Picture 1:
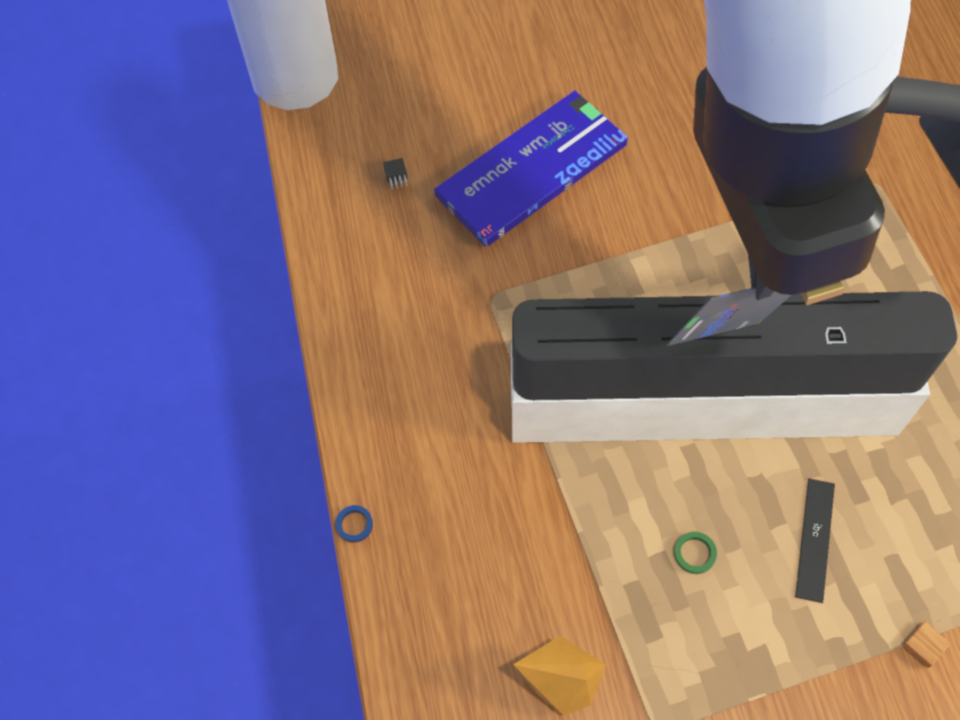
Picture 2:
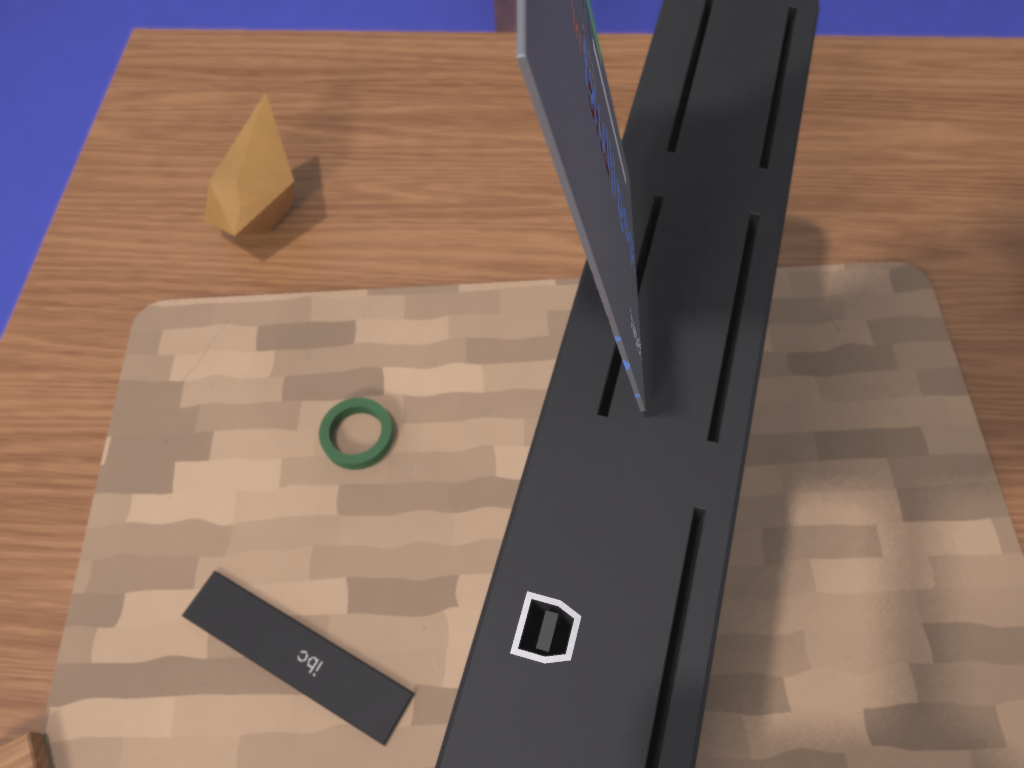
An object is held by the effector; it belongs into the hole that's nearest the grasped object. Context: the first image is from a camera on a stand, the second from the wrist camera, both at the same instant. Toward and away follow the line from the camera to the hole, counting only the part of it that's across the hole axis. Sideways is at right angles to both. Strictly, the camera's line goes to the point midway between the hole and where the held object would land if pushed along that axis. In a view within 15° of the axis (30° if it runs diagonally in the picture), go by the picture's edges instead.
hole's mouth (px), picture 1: [710, 337]
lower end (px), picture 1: [712, 334]
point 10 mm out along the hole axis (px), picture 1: [713, 329]
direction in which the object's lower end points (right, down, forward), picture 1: [-0.09, 0.25, 0.97]
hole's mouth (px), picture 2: [633, 297]
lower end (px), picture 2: [634, 286]
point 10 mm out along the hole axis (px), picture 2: [637, 268]
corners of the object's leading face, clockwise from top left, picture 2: [625, 183], [630, 182], [645, 404], [640, 404]
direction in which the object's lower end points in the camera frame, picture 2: [0.27, 0.41, 0.87]
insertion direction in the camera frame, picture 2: [0.04, 0.47, 0.88]
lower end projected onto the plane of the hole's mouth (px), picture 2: [632, 298]
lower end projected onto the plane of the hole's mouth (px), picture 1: [711, 337]
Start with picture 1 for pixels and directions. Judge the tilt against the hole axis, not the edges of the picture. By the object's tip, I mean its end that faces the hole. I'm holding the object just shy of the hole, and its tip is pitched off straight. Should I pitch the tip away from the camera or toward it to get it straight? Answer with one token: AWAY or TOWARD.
TOWARD
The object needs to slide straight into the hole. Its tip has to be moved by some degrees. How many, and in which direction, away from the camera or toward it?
9 degrees, toward the camera.
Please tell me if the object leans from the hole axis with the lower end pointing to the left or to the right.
left
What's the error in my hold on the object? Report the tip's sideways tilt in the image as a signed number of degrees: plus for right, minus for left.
-10°
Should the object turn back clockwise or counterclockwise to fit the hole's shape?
clockwise
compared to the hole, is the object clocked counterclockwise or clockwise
counterclockwise
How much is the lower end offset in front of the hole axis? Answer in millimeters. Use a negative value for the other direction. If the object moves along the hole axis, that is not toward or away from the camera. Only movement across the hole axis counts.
0
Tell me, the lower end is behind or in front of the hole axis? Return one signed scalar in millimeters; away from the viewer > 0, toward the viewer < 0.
0
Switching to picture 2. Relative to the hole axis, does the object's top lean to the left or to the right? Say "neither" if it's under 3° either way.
left
